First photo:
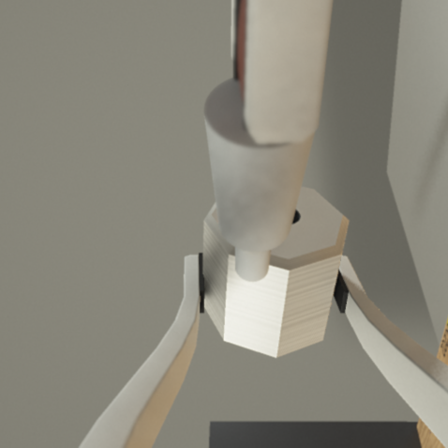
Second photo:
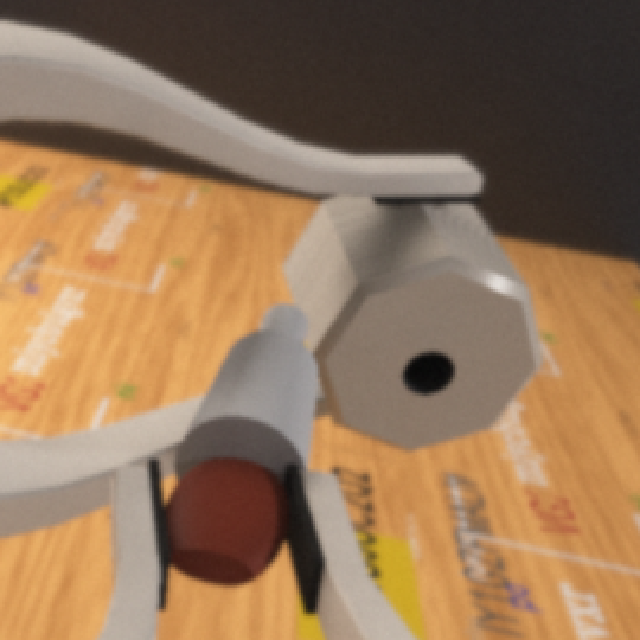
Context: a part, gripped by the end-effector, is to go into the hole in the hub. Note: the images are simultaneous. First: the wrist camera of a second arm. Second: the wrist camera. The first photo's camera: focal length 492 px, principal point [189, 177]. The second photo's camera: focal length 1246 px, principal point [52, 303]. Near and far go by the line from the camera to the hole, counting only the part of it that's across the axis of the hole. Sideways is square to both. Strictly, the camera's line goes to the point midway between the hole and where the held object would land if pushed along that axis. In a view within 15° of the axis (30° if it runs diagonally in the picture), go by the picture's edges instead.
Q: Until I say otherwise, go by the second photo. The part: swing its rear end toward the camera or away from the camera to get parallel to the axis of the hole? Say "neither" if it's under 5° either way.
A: Away
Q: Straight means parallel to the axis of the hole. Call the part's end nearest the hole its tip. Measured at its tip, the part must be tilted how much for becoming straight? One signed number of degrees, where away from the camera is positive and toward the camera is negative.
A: -11°
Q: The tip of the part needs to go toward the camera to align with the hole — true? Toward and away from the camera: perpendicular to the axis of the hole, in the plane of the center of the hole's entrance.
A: No
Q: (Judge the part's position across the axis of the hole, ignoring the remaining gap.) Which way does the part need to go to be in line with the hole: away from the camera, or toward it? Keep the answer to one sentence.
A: It needs to go away from the camera.
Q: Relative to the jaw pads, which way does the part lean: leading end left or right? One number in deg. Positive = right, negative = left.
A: 17
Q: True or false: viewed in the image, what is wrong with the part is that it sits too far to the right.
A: False
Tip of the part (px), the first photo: [251, 267]
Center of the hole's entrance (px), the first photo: [284, 214]
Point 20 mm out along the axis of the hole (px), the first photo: [293, 137]
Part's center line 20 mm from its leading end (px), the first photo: [255, 201]
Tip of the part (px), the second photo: [285, 323]
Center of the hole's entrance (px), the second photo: [428, 373]
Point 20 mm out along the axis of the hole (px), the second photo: [468, 456]
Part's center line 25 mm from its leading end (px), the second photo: [258, 411]
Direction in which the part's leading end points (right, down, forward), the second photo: [0.29, -0.41, 0.87]
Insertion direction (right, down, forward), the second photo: [0.01, -0.49, 0.87]
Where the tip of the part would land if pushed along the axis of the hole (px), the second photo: [280, 307]
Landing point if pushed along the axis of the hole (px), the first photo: [250, 285]
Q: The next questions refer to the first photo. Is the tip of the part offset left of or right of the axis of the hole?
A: Left
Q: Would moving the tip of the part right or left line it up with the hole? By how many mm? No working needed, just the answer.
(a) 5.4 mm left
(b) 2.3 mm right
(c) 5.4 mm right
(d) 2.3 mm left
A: c
